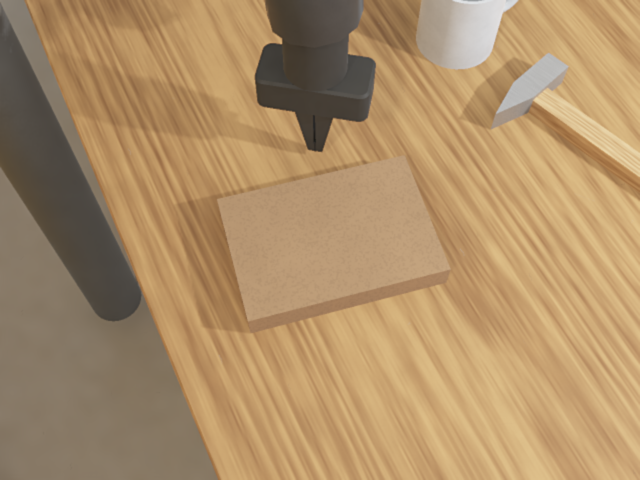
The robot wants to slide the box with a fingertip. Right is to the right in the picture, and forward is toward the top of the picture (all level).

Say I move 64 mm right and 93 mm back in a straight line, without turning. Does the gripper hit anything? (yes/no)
yes
